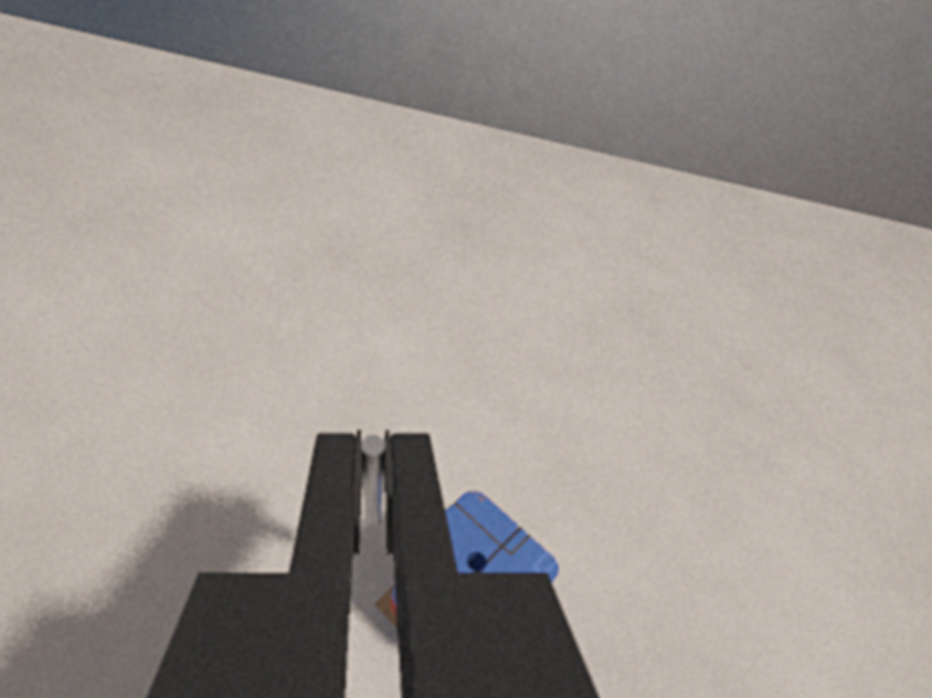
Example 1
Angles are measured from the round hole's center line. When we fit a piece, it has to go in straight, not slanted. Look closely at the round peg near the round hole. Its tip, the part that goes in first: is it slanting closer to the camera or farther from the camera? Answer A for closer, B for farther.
B
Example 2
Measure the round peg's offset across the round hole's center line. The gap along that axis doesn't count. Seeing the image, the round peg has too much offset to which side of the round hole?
The left
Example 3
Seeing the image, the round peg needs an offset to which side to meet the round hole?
The right
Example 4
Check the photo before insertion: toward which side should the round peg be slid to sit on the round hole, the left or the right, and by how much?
The right, 27.2 mm
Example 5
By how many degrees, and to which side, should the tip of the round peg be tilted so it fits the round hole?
2° to the left
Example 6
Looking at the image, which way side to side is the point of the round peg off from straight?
Right
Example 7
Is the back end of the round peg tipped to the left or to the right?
left
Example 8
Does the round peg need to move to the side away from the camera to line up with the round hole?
No
